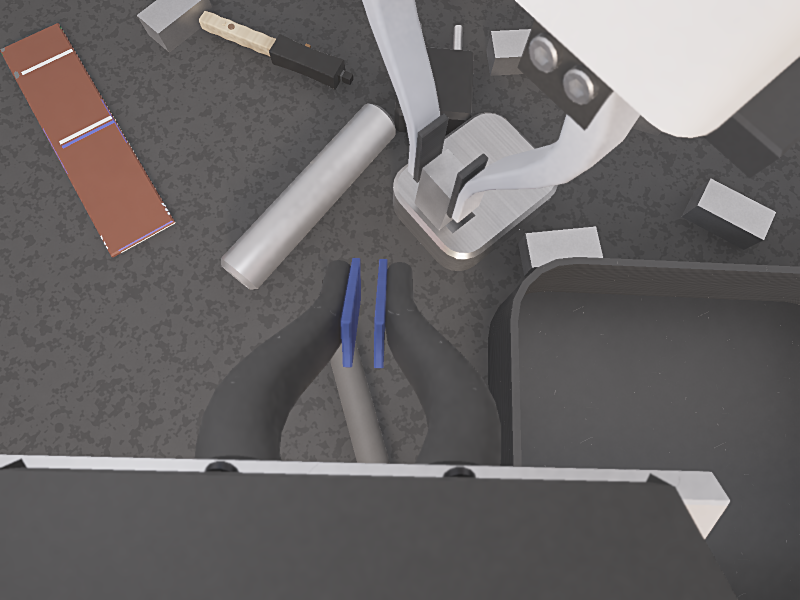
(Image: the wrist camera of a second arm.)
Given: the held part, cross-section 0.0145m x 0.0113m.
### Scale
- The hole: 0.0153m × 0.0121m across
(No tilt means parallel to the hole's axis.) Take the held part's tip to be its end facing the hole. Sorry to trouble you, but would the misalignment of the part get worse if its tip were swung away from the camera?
Yes

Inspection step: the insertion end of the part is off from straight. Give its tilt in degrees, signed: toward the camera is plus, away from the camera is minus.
-2°

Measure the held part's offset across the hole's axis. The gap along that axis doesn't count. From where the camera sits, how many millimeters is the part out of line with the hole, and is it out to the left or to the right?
5.5 mm, to the left

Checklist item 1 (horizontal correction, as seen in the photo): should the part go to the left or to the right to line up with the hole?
Right

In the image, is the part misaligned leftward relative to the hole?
Yes

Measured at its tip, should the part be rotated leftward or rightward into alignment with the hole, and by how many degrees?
Rightward, 3°

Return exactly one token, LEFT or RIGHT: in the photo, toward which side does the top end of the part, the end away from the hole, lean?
RIGHT

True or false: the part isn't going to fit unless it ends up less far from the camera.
False
